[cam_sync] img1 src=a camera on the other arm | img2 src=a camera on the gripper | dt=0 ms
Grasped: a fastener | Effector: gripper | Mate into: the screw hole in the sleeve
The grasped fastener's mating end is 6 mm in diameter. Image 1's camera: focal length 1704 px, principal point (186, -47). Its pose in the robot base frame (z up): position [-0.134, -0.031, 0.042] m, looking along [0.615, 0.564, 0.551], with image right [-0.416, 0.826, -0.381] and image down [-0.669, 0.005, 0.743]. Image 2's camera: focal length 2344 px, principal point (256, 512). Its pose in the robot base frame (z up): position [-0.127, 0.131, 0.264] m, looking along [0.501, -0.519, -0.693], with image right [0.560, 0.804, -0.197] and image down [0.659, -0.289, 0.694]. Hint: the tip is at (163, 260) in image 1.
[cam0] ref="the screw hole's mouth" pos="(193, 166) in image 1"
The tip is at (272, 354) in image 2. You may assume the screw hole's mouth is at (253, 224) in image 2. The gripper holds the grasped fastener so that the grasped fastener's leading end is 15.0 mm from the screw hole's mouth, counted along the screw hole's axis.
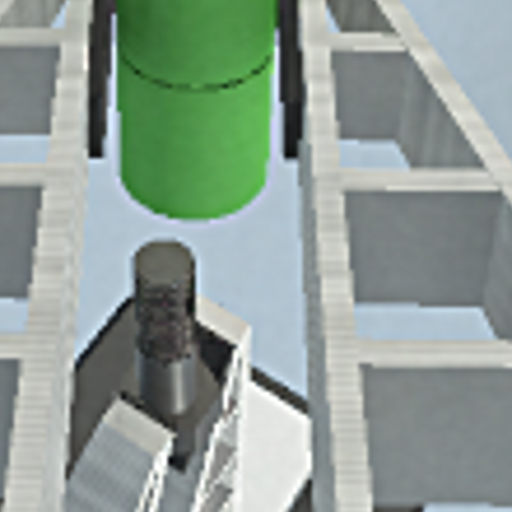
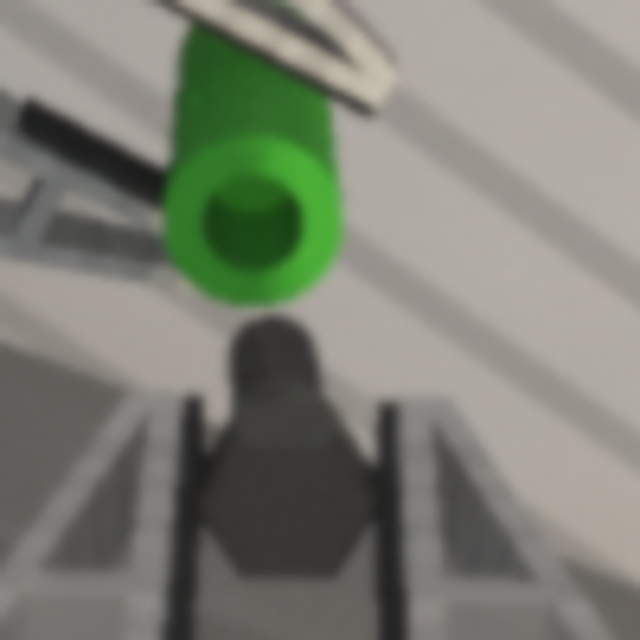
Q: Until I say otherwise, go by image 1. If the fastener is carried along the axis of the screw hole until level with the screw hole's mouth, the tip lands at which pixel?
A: (163, 142)
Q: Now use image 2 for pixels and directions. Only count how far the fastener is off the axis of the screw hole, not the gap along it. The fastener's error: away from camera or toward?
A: Away from the camera.
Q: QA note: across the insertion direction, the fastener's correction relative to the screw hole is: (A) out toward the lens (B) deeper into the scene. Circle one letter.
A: A
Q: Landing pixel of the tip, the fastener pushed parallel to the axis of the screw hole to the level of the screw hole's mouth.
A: (269, 273)
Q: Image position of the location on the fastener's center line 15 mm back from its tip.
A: (282, 447)
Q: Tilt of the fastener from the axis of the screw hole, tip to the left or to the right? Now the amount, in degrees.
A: 2 degrees left
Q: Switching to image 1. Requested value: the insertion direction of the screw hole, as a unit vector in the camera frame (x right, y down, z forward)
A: [0.01, -0.79, -0.61]
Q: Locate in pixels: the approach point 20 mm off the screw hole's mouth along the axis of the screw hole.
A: (191, 321)
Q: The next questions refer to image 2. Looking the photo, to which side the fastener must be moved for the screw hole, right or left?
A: Left
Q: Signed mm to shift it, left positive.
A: 1.1 mm
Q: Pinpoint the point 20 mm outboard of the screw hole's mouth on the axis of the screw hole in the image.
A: (254, 330)
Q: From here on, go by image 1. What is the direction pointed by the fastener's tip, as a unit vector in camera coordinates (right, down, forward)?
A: [-0.02, -0.78, -0.62]
